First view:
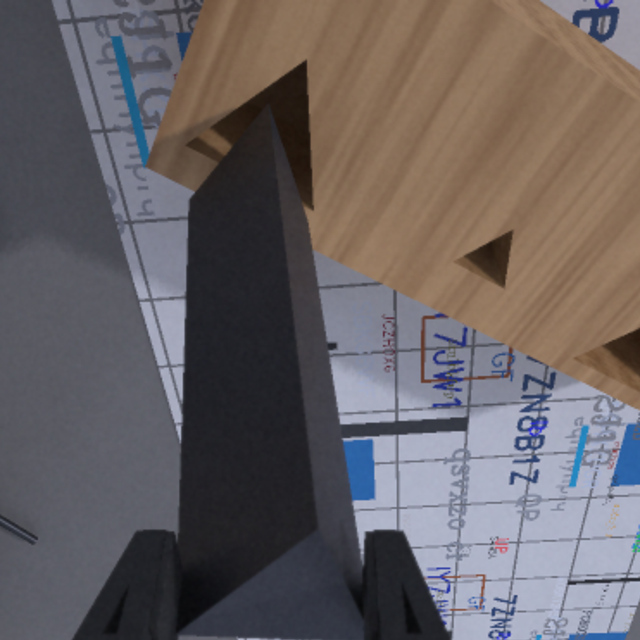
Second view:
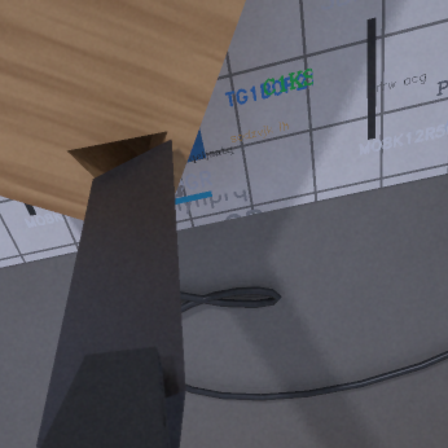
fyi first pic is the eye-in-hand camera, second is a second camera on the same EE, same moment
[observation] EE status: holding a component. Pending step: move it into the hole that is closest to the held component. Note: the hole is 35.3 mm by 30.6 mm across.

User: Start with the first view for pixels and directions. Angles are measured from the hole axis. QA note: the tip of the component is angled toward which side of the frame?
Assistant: Left
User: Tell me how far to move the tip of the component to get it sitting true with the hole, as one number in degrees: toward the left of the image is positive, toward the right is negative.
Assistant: -6°
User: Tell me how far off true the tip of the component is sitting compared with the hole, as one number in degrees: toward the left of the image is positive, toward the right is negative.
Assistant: 6°
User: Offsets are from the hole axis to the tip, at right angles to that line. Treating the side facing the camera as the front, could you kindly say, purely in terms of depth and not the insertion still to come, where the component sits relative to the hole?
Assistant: Behind it
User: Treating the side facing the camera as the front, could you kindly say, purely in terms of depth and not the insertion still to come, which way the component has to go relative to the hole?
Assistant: Toward the front
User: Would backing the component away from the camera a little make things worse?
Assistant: Yes
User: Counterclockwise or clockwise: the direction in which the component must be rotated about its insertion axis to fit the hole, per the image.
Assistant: clockwise
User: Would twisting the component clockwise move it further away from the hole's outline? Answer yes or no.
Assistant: No
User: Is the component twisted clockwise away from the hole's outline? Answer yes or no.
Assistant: No
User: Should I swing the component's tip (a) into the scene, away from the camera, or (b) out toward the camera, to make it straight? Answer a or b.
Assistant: a
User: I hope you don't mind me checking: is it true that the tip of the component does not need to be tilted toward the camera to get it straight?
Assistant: Yes
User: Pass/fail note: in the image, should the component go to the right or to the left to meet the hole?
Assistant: To the right
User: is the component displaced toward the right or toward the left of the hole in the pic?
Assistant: toward the left
